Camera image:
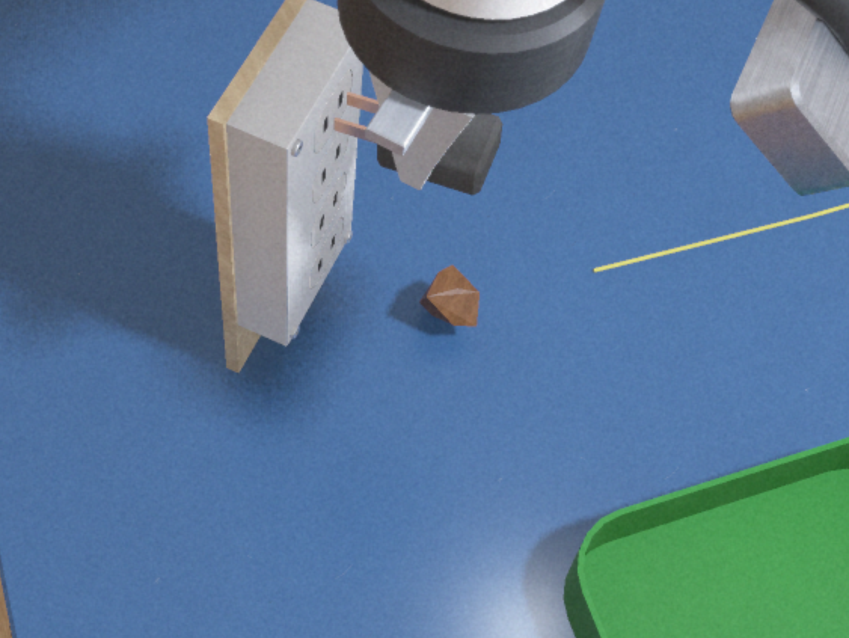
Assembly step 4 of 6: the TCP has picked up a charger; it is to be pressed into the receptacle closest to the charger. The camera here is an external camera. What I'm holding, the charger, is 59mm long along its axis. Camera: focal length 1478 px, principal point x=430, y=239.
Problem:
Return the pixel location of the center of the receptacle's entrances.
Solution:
x=333, y=111
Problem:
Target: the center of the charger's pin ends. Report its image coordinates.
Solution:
x=340, y=110
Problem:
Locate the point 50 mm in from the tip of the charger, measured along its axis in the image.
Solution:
x=468, y=150
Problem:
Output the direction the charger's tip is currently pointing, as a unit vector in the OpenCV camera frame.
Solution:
[-0.94, -0.30, 0.15]
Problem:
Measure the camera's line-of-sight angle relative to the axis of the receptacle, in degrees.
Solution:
76 degrees
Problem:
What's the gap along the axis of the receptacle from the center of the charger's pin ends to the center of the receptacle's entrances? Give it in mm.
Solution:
3.4 mm
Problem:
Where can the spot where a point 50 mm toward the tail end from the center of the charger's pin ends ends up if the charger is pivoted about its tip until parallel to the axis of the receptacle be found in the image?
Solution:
x=464, y=162
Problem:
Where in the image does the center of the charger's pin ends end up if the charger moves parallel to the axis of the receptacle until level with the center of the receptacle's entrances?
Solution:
x=332, y=107
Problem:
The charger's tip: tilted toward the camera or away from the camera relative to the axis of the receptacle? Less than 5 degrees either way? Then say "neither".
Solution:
neither
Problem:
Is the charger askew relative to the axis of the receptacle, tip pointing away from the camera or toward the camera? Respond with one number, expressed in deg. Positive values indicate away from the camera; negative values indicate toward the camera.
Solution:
0
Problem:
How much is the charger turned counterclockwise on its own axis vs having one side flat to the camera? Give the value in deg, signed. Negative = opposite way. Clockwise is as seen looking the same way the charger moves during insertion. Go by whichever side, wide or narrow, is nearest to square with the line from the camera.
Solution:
-35
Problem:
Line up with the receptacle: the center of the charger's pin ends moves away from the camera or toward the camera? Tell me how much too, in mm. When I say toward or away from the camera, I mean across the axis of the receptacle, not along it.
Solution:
Can't tell exactly from this view: somewhere between 3.0 mm toward and 8.0 mm away. A closer look or another angle would help.
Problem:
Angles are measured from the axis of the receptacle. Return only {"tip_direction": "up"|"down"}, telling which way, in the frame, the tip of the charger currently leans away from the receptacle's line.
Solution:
{"tip_direction": "down"}
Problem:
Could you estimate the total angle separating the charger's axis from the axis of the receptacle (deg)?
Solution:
5 degrees
